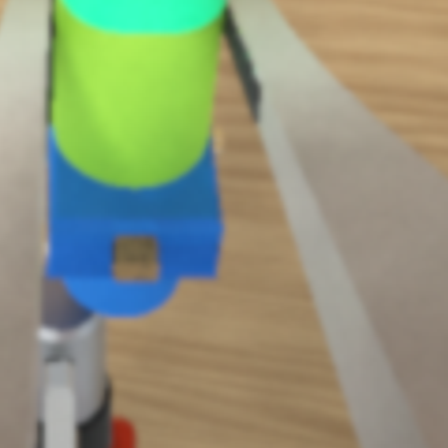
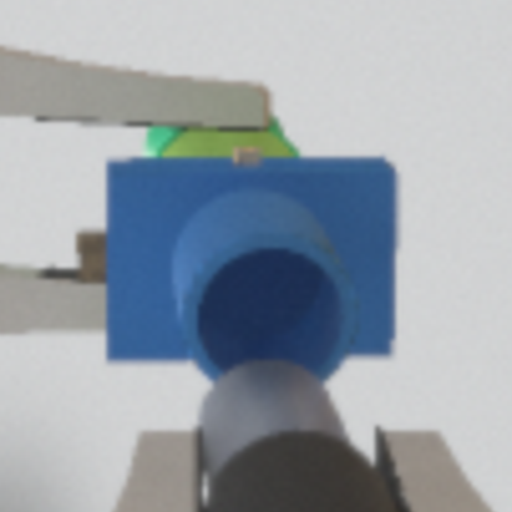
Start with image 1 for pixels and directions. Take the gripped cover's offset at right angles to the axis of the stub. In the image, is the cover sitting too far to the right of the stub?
Yes
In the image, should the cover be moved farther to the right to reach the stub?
No
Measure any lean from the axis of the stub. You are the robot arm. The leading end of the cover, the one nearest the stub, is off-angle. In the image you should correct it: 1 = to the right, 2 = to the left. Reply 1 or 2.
1
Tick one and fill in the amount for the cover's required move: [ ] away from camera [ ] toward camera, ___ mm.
Toward camera, 1 mm
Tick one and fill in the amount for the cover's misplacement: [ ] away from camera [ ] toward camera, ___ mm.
Away from camera, 1 mm
